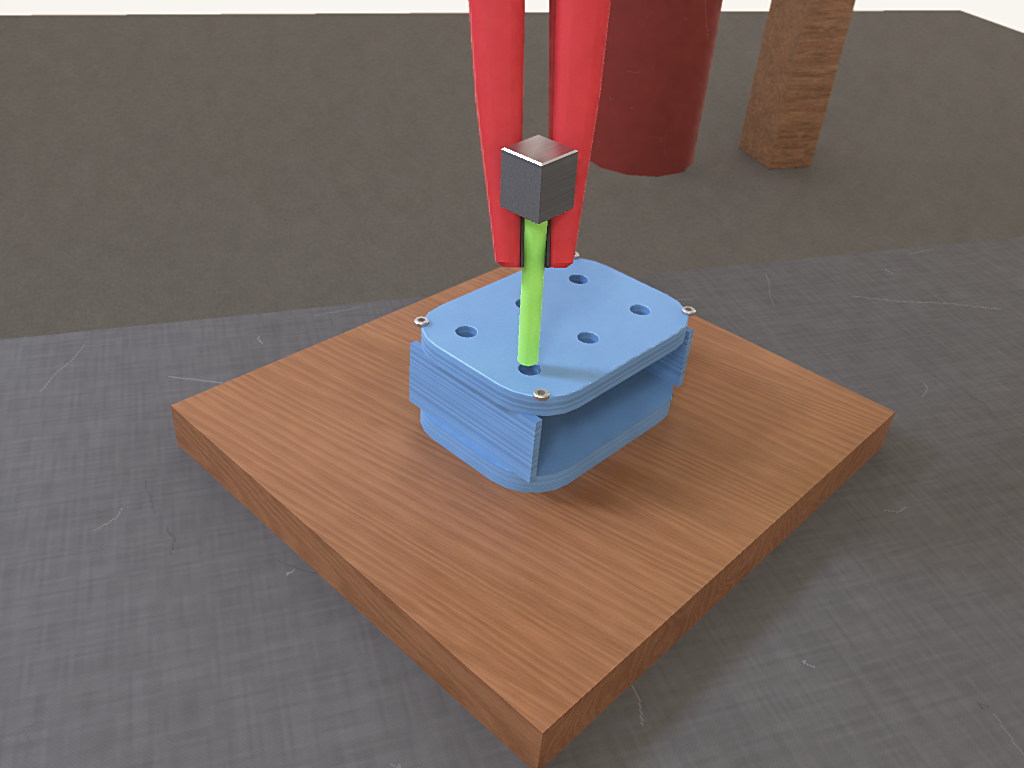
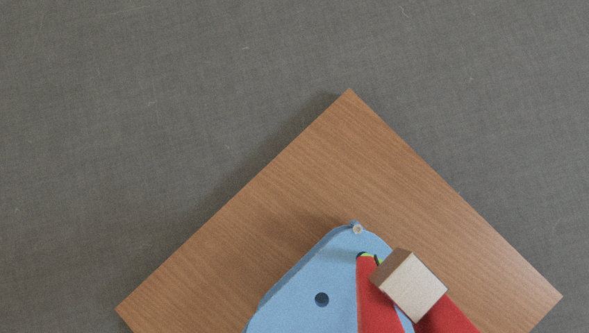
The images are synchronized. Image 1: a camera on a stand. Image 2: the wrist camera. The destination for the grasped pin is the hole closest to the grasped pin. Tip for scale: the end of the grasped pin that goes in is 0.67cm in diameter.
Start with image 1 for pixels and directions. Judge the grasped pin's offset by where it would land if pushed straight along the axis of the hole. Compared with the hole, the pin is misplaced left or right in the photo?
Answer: Left
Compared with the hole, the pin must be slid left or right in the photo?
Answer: Right
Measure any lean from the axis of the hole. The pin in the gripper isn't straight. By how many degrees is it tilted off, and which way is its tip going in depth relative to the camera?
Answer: 2.3°, tip away from the camera
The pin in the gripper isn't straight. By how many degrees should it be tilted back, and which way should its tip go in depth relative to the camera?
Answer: 2.3°, tip toward the camera
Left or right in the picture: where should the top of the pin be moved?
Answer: Right
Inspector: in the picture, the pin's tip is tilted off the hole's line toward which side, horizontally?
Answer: Right
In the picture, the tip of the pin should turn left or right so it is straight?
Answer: left
